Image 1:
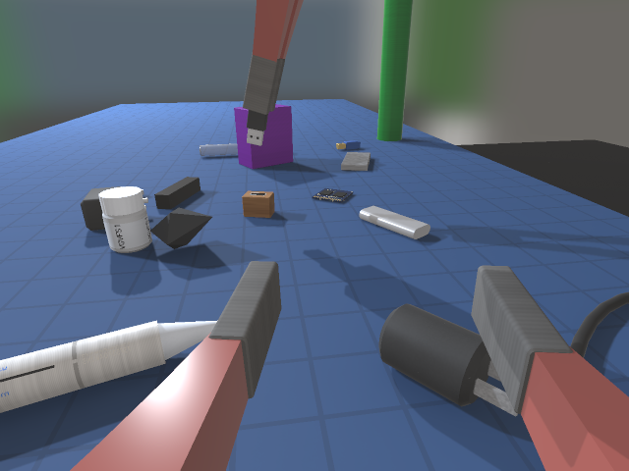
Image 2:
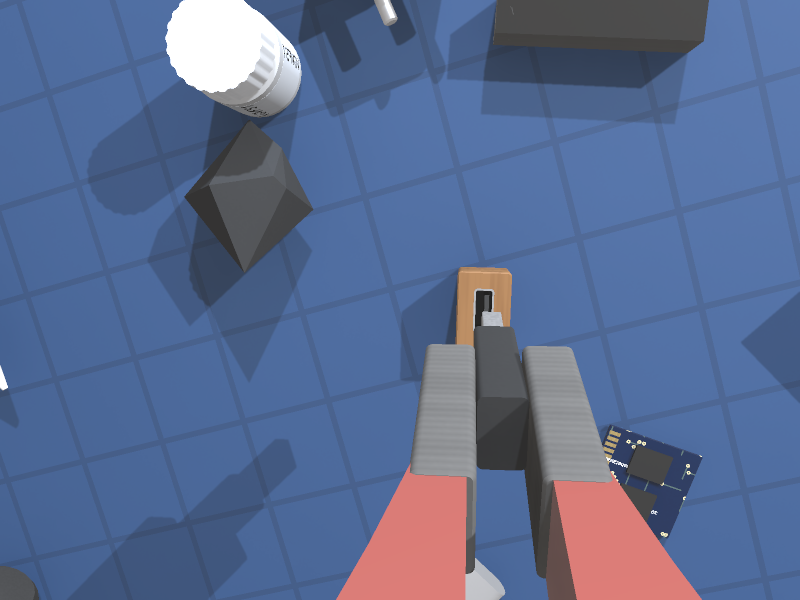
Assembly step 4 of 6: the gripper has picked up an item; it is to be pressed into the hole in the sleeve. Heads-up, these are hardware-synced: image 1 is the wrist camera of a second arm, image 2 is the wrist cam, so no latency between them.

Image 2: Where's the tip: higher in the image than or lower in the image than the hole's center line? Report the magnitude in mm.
0 mm
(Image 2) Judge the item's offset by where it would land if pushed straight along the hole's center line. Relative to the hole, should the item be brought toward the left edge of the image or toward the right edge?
It should be brought toward the left edge.
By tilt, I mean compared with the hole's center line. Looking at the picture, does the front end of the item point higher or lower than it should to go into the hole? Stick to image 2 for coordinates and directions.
higher
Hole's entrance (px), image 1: [258, 194]
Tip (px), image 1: [254, 143]
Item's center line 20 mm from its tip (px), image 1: [257, 118]
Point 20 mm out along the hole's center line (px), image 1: [256, 171]
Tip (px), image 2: [490, 335]
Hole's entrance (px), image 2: [483, 311]
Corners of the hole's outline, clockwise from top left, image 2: [476, 290], [492, 291], [490, 331], [474, 330]
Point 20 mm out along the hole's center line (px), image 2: [485, 321]
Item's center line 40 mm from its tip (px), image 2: [500, 418]
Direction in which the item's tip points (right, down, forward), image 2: [0.09, -0.32, 0.94]
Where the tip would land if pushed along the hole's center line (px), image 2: [485, 309]
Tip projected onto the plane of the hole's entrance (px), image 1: [257, 193]
